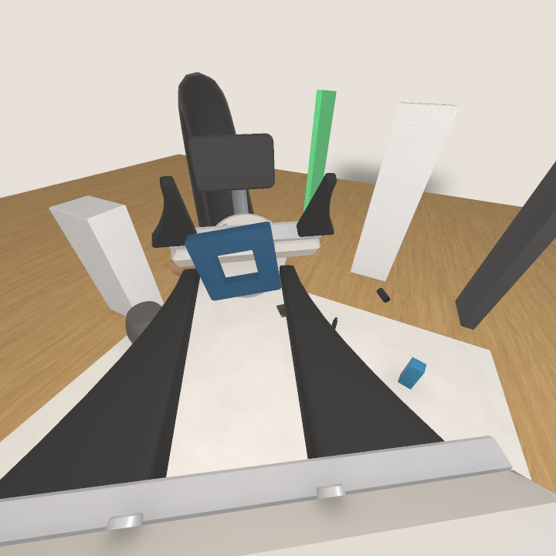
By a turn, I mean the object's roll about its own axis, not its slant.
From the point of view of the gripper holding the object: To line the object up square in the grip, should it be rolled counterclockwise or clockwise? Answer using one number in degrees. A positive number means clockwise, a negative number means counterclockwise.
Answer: 10
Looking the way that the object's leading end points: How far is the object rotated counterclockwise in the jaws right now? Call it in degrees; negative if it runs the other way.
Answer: 10
